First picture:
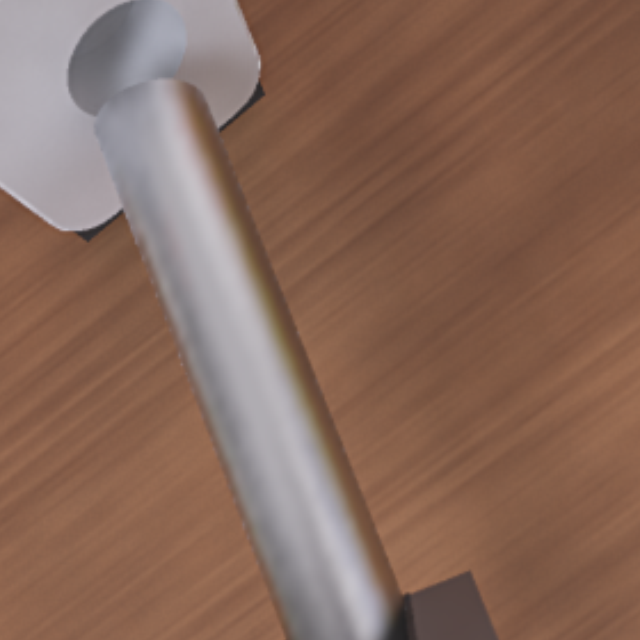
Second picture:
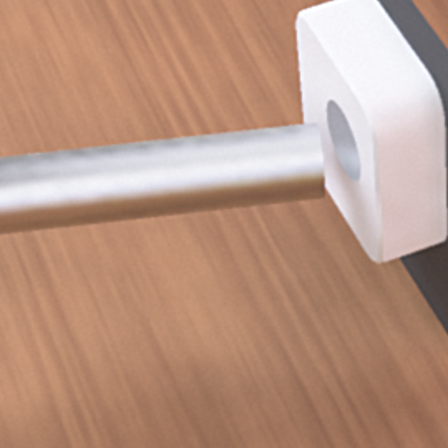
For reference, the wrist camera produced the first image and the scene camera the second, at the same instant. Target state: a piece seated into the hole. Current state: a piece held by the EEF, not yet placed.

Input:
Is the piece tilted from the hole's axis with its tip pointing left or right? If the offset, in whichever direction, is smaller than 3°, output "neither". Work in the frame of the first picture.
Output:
Right
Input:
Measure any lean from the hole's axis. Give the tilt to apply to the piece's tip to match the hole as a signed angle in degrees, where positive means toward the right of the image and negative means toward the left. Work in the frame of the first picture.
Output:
-16°
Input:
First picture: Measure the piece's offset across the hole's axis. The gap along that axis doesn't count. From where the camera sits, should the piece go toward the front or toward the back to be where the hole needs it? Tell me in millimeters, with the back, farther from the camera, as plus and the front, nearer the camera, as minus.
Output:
-6.1 mm
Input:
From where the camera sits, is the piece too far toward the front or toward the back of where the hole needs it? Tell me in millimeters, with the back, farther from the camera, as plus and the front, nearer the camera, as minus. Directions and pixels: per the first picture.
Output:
+6.1 mm
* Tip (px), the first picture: (152, 120)
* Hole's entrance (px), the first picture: (128, 61)
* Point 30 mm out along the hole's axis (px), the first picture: (255, 219)
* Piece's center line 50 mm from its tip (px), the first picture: (271, 426)
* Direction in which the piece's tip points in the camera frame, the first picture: [-0.37, -0.92, 0.10]
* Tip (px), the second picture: (320, 160)
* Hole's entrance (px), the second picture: (343, 140)
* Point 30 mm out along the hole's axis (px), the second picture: (219, 182)
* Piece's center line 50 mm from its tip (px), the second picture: (99, 184)
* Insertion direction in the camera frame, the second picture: [0.91, -0.30, 0.30]
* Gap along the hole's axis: 4.9 mm
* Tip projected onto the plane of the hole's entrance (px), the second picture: (340, 153)
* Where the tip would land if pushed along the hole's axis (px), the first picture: (133, 96)
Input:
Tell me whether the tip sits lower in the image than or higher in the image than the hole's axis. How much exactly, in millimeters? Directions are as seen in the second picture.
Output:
Lower, 2.6 mm
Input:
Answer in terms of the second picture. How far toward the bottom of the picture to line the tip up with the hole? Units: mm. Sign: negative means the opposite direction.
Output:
-2.6
